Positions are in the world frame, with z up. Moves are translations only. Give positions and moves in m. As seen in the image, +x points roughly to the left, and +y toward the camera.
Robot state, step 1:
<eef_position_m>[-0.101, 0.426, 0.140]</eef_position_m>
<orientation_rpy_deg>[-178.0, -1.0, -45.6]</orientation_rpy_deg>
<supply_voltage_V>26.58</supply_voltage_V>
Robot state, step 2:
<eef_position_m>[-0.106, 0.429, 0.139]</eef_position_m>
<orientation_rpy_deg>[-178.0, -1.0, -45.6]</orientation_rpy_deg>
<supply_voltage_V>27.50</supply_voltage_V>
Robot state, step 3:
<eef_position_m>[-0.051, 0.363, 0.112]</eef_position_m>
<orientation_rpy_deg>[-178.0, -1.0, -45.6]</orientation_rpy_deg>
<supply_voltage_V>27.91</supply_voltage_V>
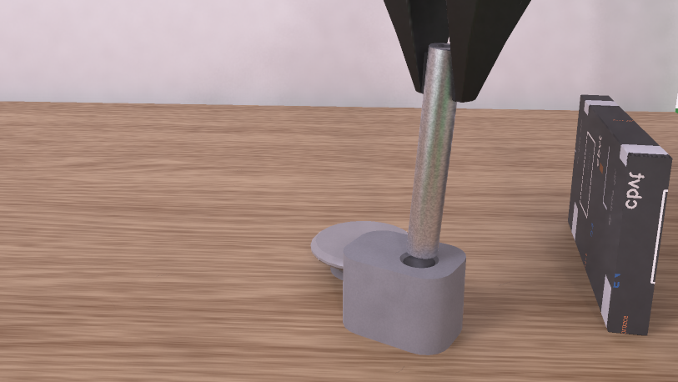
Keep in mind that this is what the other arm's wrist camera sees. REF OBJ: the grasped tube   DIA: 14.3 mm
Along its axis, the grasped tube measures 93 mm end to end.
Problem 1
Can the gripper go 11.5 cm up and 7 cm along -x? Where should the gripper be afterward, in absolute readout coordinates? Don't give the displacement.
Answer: [-0.121, 0.363, 0.227]
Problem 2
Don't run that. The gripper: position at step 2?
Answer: [-0.106, 0.429, 0.139]
